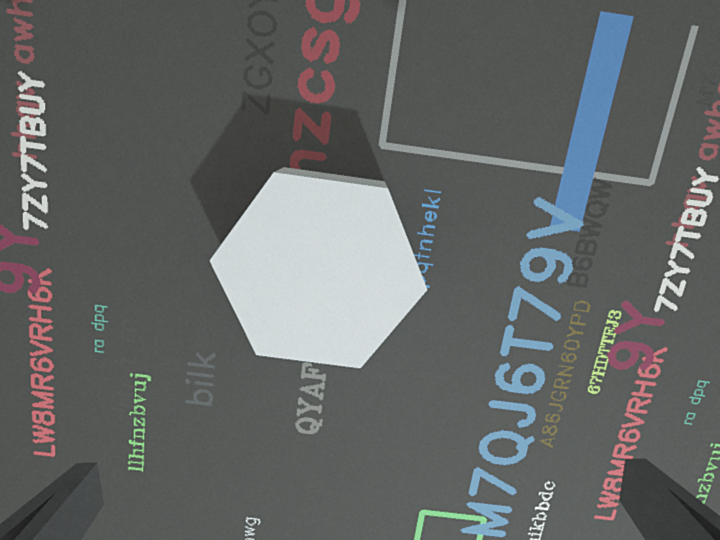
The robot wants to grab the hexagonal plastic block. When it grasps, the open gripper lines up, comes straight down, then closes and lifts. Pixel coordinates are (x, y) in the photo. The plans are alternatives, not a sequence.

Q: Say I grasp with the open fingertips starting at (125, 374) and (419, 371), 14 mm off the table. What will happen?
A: A finger catches its edge, and pushes it aside.

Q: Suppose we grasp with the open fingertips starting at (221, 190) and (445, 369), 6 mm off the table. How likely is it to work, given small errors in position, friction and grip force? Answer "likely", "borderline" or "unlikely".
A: likely

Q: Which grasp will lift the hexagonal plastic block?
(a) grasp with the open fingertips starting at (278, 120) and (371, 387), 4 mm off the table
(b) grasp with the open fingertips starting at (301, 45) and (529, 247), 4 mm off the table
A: (a)

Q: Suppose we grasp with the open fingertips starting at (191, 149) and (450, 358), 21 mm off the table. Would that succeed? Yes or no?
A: No
